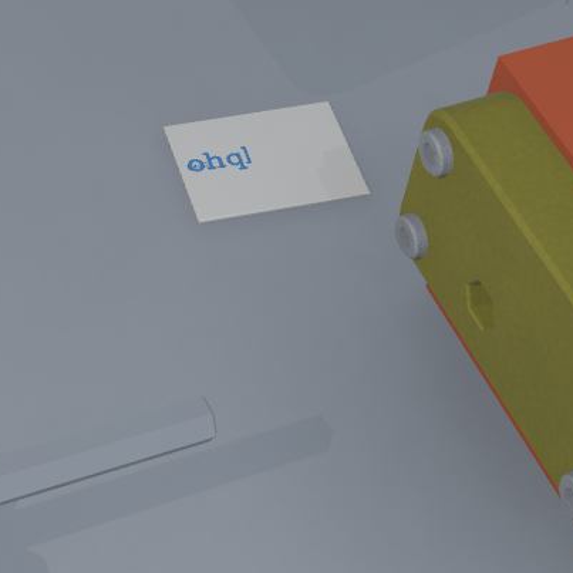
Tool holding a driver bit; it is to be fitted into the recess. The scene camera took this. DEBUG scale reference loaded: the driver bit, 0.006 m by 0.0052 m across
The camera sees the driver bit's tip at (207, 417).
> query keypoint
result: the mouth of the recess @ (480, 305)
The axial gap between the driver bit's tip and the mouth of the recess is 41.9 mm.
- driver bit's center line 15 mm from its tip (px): (92, 452)
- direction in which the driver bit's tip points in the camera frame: [0.92, -0.24, 0.31]
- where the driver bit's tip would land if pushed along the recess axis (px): (508, 322)
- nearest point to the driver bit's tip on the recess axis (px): (186, 397)
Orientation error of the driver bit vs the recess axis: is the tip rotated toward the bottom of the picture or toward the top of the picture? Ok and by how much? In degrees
1 degree down
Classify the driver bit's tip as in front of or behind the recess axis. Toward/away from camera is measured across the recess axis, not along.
in front
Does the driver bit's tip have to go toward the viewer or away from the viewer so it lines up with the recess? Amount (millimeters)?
5.9 mm away
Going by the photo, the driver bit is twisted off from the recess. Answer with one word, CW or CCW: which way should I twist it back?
CW
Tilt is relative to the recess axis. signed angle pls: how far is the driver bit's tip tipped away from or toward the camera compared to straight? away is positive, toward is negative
+2°
